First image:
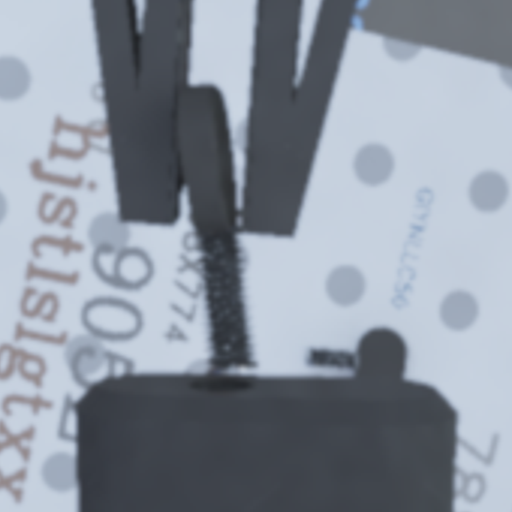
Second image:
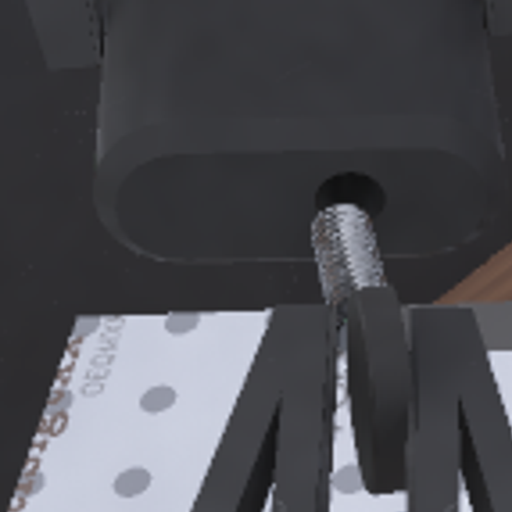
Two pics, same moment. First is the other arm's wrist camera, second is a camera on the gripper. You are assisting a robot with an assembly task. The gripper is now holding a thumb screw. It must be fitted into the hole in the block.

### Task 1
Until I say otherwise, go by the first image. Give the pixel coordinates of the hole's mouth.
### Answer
(221, 385)
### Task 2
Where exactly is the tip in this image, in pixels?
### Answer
(232, 370)
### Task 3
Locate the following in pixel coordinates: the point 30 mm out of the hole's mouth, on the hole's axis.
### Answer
(222, 23)
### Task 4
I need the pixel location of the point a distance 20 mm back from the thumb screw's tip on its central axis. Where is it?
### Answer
(207, 136)
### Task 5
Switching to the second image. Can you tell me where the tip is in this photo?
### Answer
(340, 224)
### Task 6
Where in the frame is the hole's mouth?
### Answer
(349, 200)
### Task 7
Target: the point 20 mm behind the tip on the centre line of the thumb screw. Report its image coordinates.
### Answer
(383, 410)
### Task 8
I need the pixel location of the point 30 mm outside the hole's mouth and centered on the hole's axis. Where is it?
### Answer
(367, 464)
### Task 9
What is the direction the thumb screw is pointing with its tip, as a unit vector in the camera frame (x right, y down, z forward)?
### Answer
[-0.18, -0.74, 0.65]
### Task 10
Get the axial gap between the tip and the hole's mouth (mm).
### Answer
1.0 mm
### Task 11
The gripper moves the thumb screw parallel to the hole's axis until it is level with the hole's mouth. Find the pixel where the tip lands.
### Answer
(339, 217)
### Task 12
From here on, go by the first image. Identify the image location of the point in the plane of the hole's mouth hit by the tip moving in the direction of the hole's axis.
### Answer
(232, 382)
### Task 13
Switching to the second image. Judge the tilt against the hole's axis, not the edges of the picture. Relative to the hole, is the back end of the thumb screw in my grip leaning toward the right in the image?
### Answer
Yes
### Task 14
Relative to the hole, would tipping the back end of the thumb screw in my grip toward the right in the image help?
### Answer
No
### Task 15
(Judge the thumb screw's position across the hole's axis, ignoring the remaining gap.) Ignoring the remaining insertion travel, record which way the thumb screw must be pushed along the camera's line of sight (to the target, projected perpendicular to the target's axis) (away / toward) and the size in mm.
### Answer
Toward, 1.6 mm
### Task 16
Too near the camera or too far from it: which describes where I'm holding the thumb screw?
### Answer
Too far from it.
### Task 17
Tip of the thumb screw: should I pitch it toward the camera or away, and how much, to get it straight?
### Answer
Away, 6°
